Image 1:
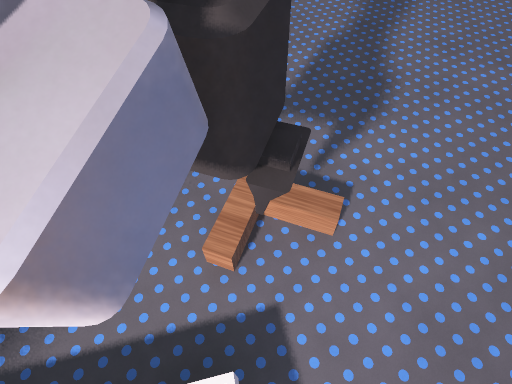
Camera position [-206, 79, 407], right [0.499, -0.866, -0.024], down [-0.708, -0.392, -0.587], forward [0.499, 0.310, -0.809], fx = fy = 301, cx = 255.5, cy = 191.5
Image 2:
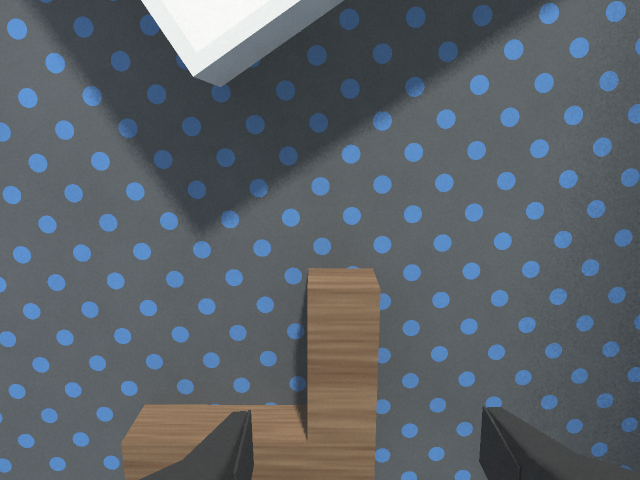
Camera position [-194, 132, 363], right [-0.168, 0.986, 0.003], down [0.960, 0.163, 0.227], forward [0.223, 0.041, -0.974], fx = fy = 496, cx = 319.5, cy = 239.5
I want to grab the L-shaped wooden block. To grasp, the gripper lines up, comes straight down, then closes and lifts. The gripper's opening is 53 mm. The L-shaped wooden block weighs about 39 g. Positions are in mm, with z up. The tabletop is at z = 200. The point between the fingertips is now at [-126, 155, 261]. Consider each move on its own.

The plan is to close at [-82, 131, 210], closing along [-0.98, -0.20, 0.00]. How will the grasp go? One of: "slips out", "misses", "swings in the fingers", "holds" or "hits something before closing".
holds

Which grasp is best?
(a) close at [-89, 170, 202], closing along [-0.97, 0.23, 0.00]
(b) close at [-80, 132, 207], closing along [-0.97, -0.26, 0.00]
(b)

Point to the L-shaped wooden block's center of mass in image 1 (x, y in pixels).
[266, 212]

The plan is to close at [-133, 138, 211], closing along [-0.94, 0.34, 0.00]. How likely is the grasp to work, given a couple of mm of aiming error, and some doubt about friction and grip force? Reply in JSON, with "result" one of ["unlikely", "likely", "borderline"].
{"result": "unlikely"}

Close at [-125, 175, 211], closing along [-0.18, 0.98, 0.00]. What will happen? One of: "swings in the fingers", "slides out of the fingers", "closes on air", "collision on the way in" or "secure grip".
collision on the way in

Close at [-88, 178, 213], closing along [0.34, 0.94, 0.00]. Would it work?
No

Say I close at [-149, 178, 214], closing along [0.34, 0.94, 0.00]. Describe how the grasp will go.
A finger catches its edge, and pushes it aside.
